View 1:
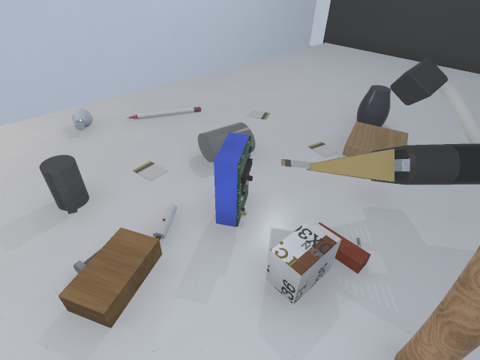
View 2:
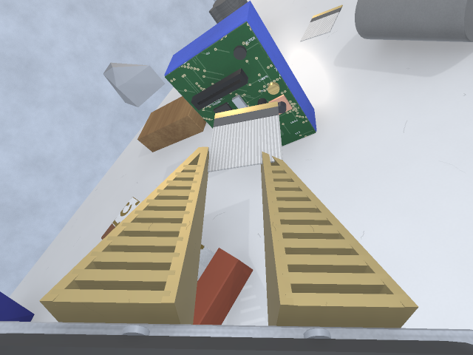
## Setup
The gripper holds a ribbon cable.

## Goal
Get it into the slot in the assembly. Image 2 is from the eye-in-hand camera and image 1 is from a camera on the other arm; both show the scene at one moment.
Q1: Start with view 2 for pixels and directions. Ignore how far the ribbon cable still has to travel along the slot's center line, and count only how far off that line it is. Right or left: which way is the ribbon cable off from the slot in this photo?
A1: It's off to the right.
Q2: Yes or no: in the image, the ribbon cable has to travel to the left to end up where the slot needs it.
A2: Yes
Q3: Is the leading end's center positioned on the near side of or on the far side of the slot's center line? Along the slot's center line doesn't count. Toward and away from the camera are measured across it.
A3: Near side
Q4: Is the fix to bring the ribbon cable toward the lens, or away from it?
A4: Away from the lens, 16.5 mm.
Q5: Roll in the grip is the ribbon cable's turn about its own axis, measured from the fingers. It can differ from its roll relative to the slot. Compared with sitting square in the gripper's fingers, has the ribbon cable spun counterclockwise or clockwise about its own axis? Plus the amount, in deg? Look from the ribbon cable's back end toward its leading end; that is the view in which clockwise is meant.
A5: 15° counterclockwise
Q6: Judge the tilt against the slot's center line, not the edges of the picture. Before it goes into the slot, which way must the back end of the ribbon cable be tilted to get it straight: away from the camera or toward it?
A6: The back end must be tilted 3° away from the camera.
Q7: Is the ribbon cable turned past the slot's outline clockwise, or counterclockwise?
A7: clockwise
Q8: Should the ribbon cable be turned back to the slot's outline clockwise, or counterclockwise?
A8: counterclockwise
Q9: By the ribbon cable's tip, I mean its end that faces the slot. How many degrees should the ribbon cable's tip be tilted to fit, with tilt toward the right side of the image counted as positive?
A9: 3°
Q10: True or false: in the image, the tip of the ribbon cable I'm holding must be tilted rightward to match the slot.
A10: True
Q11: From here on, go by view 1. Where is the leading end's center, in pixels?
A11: (281, 162)
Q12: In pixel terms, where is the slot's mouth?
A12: (249, 170)
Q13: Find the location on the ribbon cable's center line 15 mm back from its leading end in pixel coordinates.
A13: (295, 163)
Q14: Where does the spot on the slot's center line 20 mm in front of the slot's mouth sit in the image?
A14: (268, 173)
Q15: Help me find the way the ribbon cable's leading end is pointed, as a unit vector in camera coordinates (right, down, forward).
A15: [-0.99, -0.11, 0.11]
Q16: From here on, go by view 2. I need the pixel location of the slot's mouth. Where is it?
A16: (218, 93)
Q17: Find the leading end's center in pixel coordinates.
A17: (245, 108)
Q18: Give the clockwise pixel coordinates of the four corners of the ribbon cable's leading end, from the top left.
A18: (215, 113), (276, 101), (277, 103), (216, 115)
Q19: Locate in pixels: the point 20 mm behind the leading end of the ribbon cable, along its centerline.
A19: (245, 136)
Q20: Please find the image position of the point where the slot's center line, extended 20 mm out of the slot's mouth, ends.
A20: (213, 115)
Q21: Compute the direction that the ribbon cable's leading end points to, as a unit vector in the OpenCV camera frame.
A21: [0.04, -0.75, 0.66]
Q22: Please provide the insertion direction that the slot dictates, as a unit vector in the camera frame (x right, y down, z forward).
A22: [0.09, -0.77, 0.63]
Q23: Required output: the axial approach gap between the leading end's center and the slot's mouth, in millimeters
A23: 30.3
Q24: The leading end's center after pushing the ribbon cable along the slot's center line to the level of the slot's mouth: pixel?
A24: (250, 72)
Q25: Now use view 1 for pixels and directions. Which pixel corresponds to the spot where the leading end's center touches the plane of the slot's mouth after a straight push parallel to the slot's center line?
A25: (253, 158)
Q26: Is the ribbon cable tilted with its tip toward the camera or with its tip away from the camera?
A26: It's tilted 3° with its tip toward the camera.
